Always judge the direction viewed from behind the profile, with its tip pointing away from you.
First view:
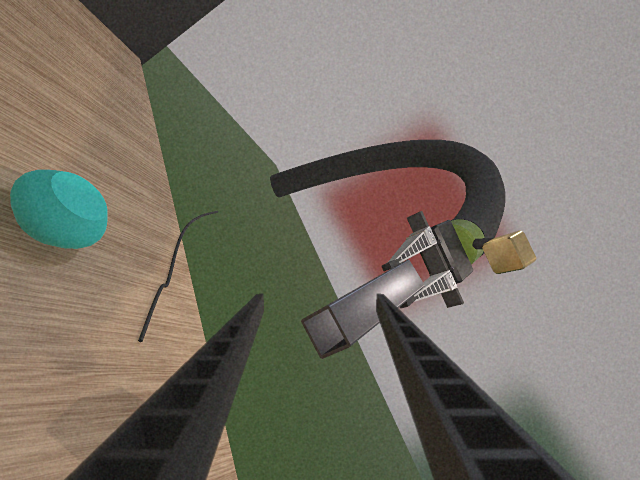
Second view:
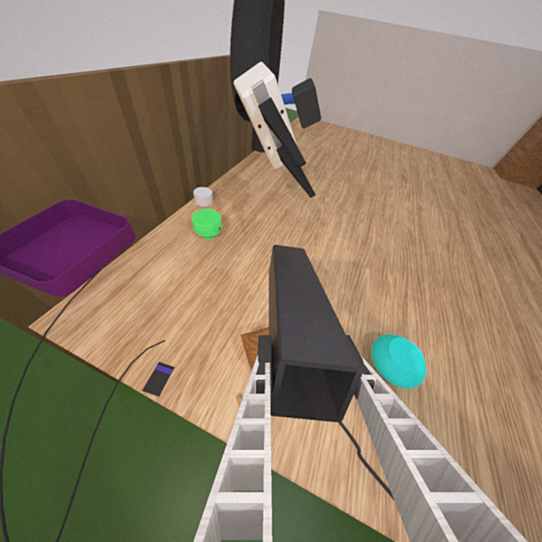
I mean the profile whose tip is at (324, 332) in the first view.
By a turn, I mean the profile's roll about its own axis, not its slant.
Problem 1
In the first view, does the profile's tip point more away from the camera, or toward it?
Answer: toward
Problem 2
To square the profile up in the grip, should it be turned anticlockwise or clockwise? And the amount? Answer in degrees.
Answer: anticlockwise, 8 degrees
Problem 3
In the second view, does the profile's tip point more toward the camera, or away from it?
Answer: away
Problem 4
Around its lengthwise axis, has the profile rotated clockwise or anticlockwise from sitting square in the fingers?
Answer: clockwise
